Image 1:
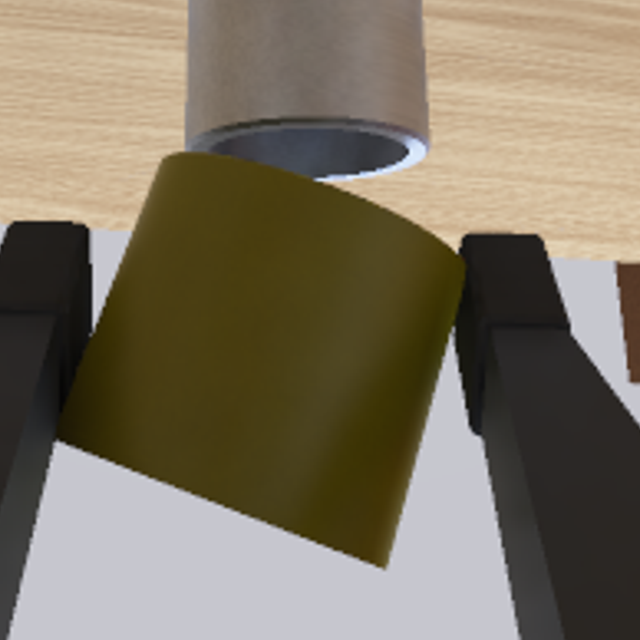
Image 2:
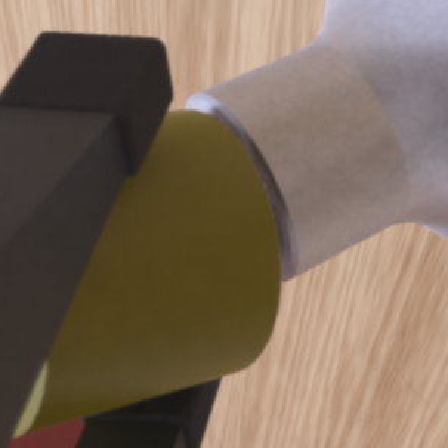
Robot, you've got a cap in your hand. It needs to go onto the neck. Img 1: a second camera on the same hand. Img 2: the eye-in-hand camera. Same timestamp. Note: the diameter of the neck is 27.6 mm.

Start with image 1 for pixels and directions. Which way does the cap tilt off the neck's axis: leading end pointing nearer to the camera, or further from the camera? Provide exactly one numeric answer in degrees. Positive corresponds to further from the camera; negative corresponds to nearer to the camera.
+1
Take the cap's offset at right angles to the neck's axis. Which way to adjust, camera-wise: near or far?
Far.
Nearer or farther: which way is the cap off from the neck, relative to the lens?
Nearer
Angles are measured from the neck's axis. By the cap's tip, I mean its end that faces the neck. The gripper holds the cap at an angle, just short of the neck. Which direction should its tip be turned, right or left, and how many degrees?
Left, 20 degrees
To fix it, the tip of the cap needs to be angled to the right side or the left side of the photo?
It needs to be angled to the left side.
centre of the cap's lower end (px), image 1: (311, 217)
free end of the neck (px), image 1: (307, 154)
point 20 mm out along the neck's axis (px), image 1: (310, 345)
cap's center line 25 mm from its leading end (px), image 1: (228, 466)
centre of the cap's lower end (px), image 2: (204, 242)
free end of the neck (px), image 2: (235, 191)
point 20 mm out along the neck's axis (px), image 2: (94, 259)
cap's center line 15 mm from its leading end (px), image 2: (92, 264)
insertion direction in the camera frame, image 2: [0.75, -0.42, 0.51]
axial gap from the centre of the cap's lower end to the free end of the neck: 8.1 mm
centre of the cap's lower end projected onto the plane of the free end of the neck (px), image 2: (259, 214)
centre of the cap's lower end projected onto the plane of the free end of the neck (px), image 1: (309, 141)
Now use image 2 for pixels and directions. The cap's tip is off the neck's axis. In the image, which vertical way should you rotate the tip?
Up
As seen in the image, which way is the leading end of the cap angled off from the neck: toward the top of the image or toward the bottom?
bottom
